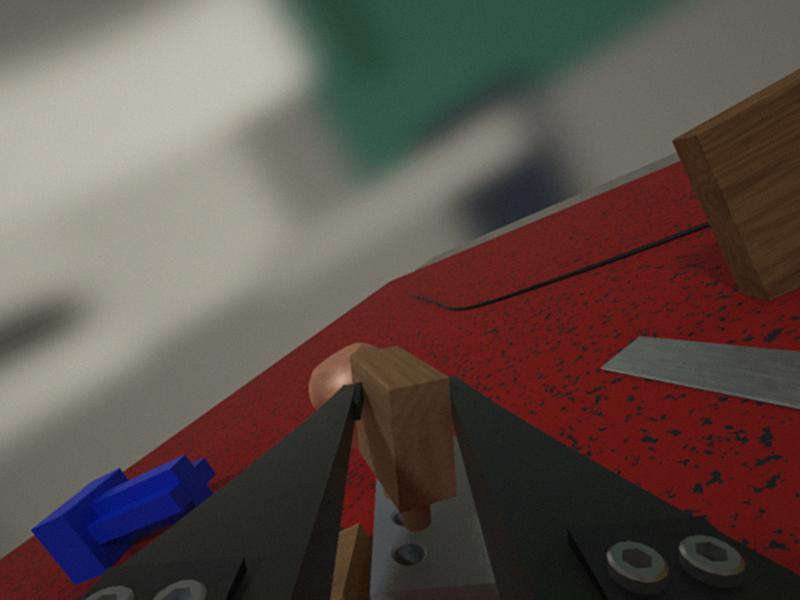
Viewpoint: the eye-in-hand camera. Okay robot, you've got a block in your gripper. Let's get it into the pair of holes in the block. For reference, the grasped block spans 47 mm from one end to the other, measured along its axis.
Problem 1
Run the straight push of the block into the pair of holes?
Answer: Not yet. Twist the block 20.1° clockwise, as seen from its back end. Then slide it straight in.
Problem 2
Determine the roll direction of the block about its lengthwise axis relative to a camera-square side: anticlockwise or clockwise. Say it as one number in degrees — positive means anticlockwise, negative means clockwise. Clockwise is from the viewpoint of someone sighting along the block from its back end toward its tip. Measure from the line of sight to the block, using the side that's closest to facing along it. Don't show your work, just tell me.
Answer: +18.8
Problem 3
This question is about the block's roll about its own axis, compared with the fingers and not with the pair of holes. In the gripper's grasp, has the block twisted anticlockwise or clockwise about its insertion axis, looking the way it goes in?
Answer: Anticlockwise
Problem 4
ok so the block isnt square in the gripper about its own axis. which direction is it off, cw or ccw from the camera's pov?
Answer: ccw
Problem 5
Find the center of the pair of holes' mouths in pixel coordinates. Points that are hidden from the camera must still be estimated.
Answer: [407, 532]
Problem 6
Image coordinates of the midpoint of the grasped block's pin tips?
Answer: [406, 507]
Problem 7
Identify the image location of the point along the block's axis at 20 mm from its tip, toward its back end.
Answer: [401, 448]
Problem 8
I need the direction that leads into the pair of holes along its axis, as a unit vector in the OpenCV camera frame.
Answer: [0.08, 0.98, 0.17]
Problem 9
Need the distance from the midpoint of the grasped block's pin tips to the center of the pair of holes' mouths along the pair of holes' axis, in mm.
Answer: 9 mm
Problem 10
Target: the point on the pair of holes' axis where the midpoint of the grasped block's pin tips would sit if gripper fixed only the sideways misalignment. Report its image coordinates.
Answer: [405, 507]
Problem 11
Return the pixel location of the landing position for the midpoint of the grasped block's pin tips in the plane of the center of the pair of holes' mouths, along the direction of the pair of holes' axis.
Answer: [408, 532]
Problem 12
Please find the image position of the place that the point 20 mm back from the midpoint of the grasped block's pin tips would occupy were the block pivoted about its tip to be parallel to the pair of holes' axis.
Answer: [401, 448]
